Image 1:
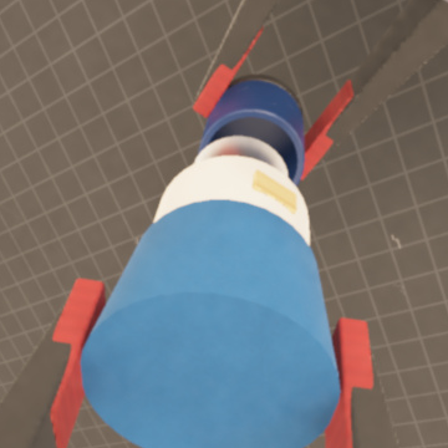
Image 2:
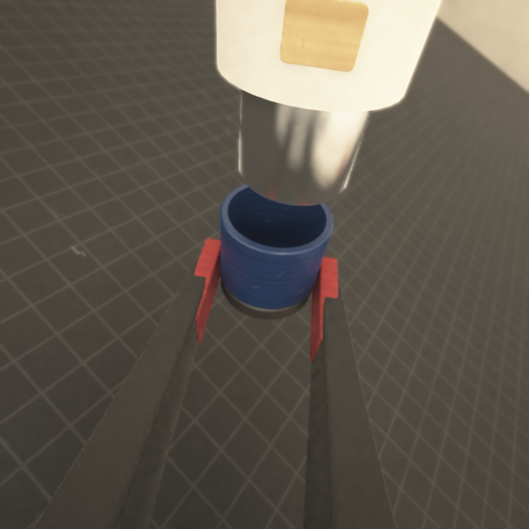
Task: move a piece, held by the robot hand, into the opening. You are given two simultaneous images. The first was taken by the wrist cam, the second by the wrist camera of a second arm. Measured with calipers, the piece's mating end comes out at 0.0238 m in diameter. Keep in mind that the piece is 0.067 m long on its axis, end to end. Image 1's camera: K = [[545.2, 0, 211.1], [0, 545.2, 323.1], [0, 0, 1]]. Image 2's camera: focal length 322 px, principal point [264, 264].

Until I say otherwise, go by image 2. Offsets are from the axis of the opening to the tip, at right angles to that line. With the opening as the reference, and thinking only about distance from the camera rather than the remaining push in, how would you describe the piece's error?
Further from the camera than the target
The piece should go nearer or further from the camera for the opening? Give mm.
Nearer, 1 mm.
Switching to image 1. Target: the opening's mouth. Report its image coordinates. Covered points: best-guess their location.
[250, 163]
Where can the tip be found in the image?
[239, 181]
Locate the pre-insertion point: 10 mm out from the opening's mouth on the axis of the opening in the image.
[248, 182]
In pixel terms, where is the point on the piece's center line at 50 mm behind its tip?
[218, 319]
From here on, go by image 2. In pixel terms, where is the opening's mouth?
[277, 212]
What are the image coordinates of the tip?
[292, 173]
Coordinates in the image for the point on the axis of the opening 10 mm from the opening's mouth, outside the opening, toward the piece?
[283, 176]
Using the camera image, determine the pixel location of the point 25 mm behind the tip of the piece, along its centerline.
[317, 37]
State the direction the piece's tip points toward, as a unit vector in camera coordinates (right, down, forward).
[-0.09, 0.67, 0.74]
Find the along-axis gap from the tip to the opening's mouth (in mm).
10 mm
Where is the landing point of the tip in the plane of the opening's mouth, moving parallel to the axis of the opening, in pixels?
[285, 211]
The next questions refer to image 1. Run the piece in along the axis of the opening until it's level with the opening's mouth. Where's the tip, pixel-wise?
[242, 162]
